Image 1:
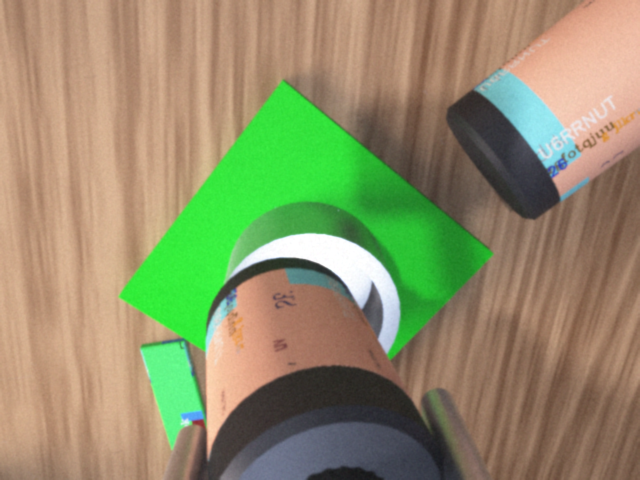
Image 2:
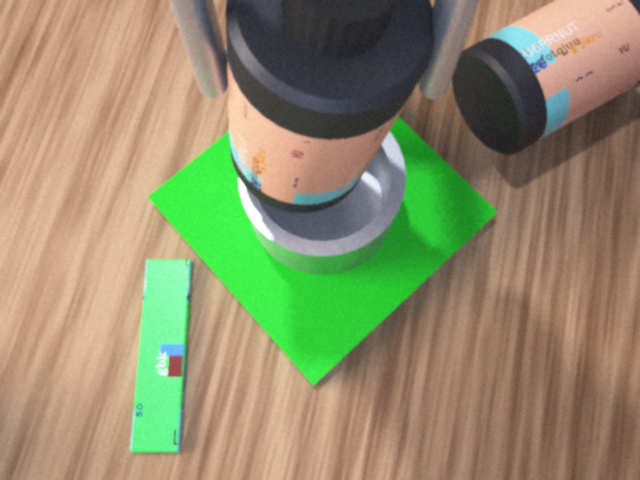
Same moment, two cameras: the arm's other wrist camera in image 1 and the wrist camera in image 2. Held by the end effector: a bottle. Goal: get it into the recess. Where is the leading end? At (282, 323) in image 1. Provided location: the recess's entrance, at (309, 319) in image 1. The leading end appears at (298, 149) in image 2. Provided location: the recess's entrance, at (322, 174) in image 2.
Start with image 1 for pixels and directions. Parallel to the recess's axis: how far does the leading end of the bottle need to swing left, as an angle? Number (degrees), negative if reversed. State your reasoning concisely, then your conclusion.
Leading end at (282, 323)
50 mm back along its center line: (313, 434)
If it were straight, that would be at (280, 440)
The difference has a component of 33.1 px right
At about 4.6 px/mm, that's 33.1 / 4.6 = 7.2 mm
Its tail end leans asin(7.2 / 50) = 8° that way, so its leading end points left
Answer: -8
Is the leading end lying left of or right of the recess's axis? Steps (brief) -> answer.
Leading end at (282, 323), recess at (309, 319)
Gap along the axis ≈ 9.1 mm
Pushed straight in, it lands at (282, 308)
Its miss has a component of 26.7 px left
Scale that way ≈ 3.15 px/mm
Offset = 26.7 / 3.15 = 8.5 mm
Answer: Left
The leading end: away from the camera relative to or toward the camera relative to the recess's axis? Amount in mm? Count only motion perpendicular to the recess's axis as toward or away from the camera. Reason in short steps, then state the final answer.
Image 1: leading end at (282, 323), recess at (309, 319)
Image 2: leading end at (298, 149), recess at (322, 174)
Let g be the gap along the axis, d the offset away from image 1's camera, and s the offset to the right in image 1
s ≈ -8.5 mm
In image 1 it looks 0.7 mm out along the axis: 0.5 g + 0.87 d + 0.04 s = 0.7
In image 2 it looks 8.1 mm out along the axis: 0.37 g - 0.92 d - 0.12 s = 8.1
Solving: g = 9.1 mm, d = -4.0 mm
Answer: Toward, 4.0 mm
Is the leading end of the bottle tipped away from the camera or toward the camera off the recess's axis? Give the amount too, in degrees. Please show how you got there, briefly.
If it were straight, the bottle would be seen about 30° from end-on
It's seen about 30° from end-on
Its tail end leans 30 - 30 = 0°
Answer: 0°
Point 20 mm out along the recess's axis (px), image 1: (312, 354)
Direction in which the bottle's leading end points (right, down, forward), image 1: [-0.20, -0.35, 0.92]
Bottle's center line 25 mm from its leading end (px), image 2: (307, 115)
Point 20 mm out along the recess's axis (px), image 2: (322, 150)
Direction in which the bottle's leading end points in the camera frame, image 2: [-0.14, 0.25, 0.96]
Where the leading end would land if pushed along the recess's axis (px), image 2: (299, 160)
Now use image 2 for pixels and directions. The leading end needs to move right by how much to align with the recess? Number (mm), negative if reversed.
7.6
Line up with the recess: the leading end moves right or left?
Right
